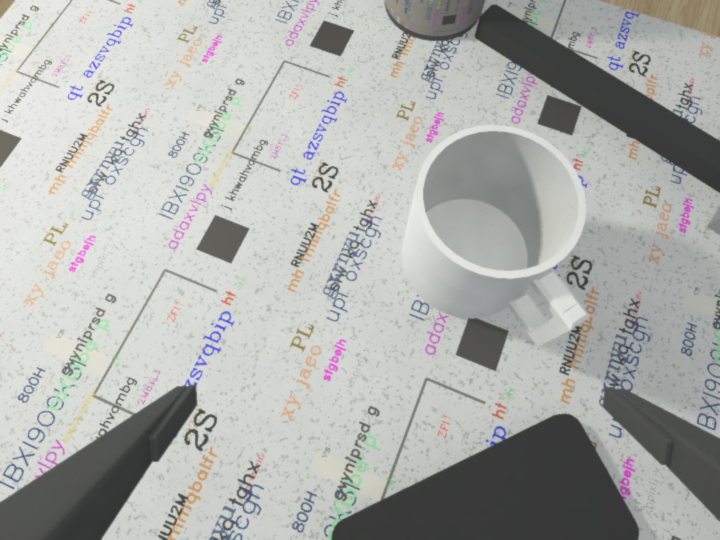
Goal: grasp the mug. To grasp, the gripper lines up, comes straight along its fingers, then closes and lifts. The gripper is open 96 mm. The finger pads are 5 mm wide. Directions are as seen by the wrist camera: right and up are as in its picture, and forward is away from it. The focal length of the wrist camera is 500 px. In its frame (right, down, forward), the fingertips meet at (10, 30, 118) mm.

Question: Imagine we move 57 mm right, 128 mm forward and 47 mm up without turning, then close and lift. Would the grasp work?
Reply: Yes

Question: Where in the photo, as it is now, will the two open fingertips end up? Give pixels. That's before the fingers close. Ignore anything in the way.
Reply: (397, 233) and (592, 235)
